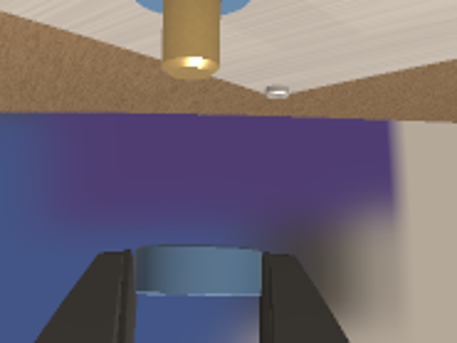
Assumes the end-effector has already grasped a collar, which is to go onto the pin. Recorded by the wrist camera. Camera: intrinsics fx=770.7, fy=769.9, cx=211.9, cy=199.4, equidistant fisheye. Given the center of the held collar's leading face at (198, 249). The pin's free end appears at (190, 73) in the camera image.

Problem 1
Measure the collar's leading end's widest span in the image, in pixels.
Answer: 127
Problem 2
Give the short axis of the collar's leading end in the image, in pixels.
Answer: 10
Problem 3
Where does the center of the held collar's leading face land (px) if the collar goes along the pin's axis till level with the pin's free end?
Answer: (201, 73)
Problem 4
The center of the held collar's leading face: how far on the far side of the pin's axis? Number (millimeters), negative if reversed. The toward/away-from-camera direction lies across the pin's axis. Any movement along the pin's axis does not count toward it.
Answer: 0.0
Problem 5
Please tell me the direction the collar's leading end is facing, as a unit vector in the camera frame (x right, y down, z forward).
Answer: [0.02, -0.99, 0.14]
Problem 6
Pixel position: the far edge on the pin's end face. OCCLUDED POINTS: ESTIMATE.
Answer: (190, 79)
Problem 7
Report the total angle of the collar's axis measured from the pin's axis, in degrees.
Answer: 0
